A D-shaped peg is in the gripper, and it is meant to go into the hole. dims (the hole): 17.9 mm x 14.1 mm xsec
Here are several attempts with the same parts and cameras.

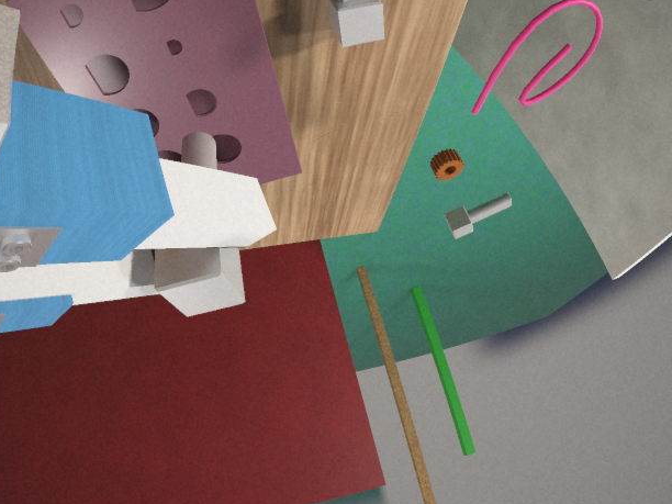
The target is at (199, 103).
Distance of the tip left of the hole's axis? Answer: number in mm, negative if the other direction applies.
+1
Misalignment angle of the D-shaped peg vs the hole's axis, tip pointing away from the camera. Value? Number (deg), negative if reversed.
+2
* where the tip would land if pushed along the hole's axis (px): (197, 100)
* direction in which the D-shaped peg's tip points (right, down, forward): [-0.21, -0.82, 0.54]

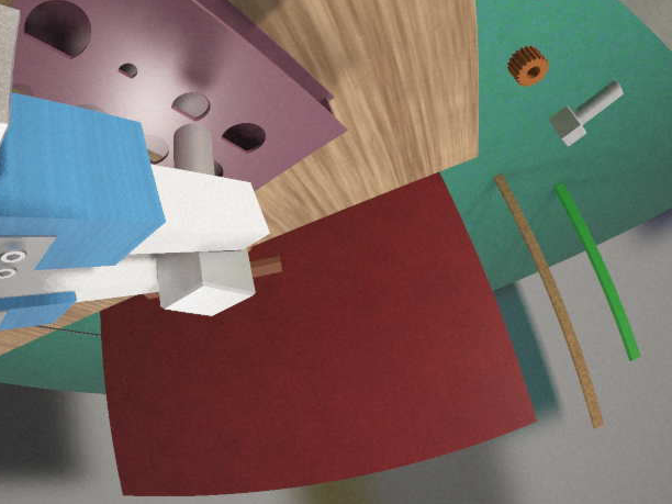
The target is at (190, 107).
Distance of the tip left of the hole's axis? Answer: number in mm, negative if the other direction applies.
0
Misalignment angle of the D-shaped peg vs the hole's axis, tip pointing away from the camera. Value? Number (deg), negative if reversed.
0
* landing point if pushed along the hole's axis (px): (190, 107)
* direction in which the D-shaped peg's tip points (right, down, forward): [-0.24, -0.87, 0.42]

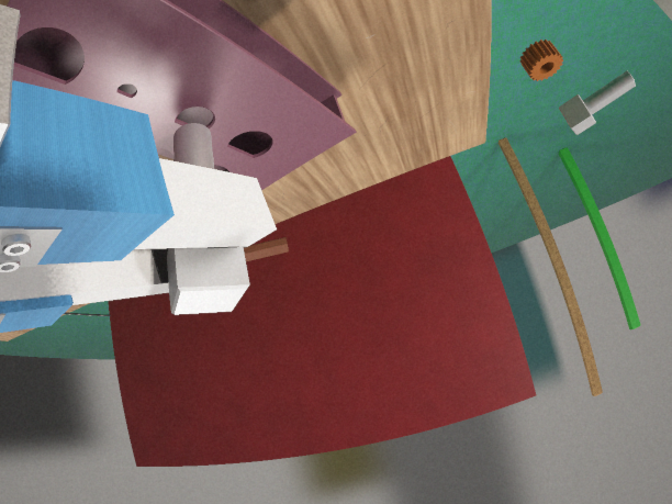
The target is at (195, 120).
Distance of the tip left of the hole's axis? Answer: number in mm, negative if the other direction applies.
+2
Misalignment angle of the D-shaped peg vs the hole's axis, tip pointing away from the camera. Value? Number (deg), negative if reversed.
+6
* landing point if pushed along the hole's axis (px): (190, 120)
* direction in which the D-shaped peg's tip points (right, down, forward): [-0.24, -0.87, 0.42]

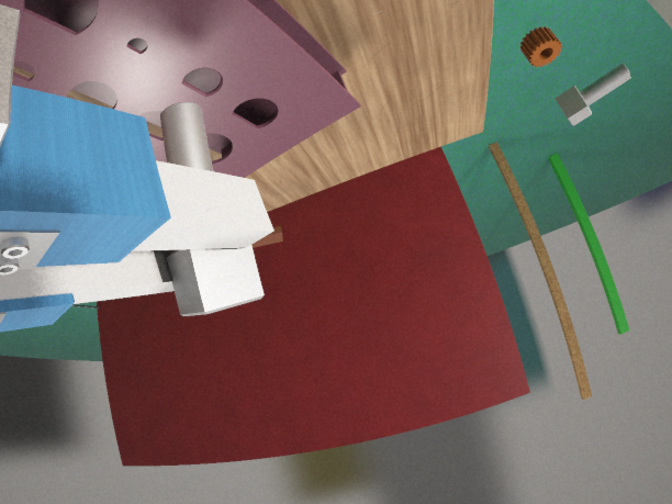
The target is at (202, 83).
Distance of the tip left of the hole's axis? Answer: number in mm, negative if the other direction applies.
+10
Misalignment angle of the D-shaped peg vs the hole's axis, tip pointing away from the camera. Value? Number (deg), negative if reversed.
-16
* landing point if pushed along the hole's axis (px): (179, 70)
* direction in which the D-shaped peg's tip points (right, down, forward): [-0.25, -0.97, 0.04]

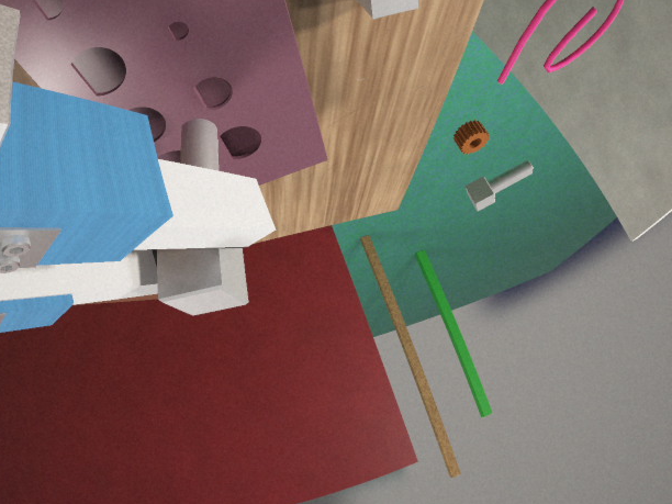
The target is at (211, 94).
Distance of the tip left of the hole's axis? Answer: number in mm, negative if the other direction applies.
+9
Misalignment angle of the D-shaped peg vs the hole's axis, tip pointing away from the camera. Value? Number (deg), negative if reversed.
-4
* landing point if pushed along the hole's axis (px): (195, 111)
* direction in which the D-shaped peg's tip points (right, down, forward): [-0.18, -0.90, 0.39]

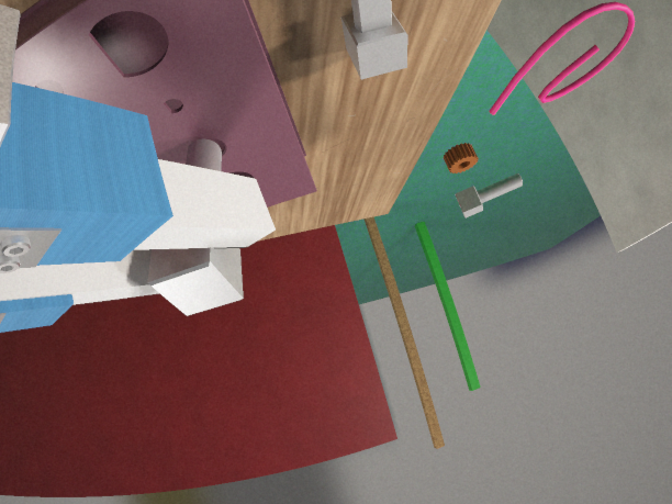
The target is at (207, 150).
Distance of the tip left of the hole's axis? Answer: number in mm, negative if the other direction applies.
+2
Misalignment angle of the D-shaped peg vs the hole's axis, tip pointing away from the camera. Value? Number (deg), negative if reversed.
+18
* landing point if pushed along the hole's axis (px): (202, 144)
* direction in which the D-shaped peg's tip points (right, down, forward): [-0.18, -0.76, 0.63]

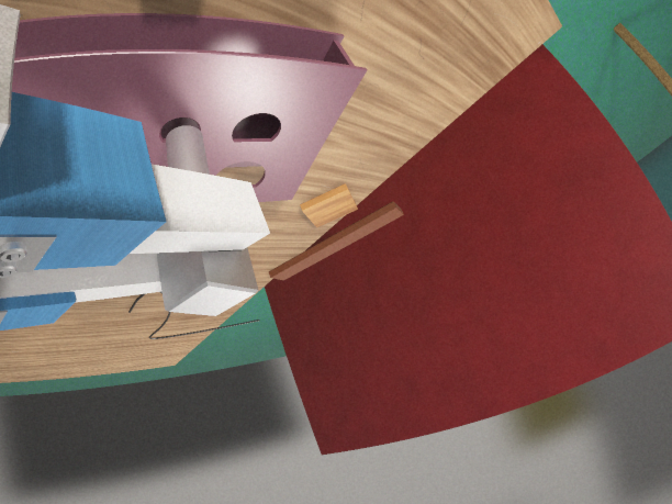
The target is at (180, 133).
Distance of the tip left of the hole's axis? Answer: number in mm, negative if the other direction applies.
-1
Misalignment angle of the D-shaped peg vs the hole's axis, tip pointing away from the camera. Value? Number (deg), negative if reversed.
+2
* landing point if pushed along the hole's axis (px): (183, 134)
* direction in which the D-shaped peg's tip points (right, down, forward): [-0.30, -0.86, 0.41]

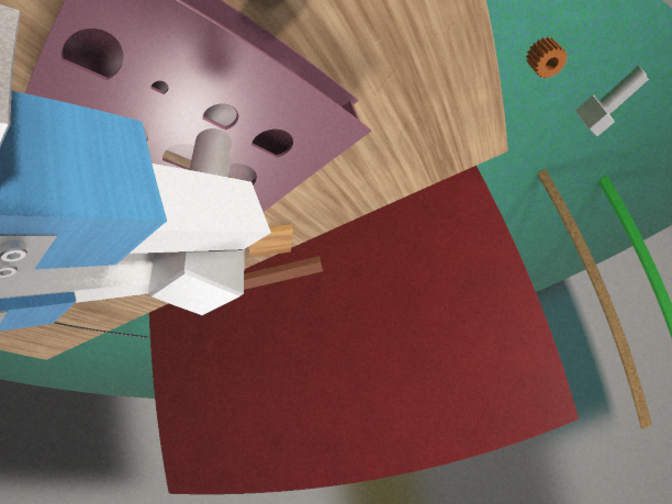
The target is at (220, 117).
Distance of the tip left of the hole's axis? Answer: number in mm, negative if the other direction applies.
+4
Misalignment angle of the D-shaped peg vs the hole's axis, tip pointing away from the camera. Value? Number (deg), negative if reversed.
+5
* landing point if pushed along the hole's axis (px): (212, 105)
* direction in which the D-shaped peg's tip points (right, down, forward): [-0.09, -0.83, 0.56]
